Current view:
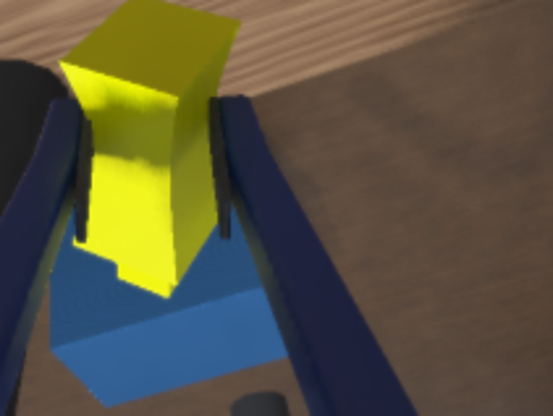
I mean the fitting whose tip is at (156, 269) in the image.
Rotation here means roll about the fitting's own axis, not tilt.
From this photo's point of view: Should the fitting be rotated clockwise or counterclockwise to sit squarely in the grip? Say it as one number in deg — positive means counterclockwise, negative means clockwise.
29
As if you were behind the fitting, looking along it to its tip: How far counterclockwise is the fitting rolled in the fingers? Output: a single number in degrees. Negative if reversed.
-29
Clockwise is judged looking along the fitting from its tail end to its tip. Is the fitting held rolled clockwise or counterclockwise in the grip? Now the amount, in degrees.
29° clockwise
